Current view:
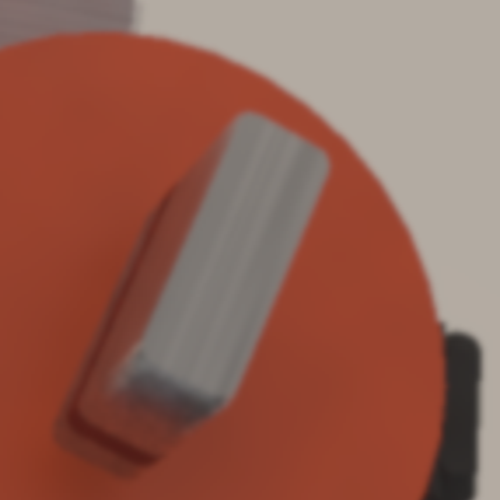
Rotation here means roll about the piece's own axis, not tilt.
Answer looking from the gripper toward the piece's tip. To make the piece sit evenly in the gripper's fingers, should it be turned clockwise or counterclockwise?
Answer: clockwise

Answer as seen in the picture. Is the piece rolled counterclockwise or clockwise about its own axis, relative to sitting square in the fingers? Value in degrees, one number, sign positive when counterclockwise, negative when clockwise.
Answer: -18

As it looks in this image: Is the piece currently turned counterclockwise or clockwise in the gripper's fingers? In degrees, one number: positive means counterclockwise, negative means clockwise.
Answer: -18
